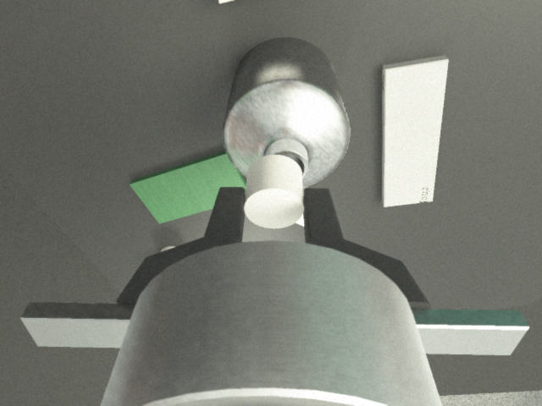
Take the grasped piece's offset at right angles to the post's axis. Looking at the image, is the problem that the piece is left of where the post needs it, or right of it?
It's left of it.

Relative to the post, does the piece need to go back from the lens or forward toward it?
Back from the lens, 1 mm.

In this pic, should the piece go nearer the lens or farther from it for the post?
Farther

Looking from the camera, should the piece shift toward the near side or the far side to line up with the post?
Far side

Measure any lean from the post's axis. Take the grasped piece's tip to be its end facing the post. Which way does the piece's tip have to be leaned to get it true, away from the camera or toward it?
Away

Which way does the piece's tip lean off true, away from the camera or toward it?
Toward
